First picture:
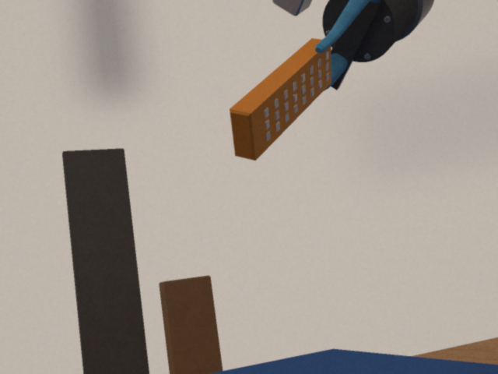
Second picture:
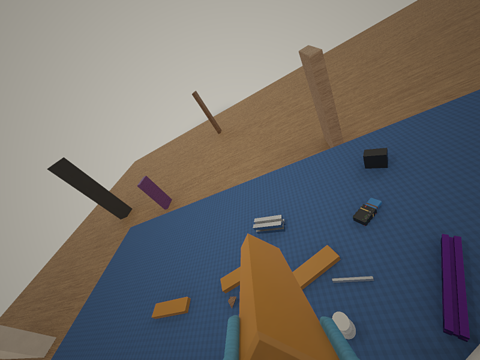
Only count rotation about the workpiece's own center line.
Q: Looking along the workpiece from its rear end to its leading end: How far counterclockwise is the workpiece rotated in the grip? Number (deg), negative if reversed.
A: -25
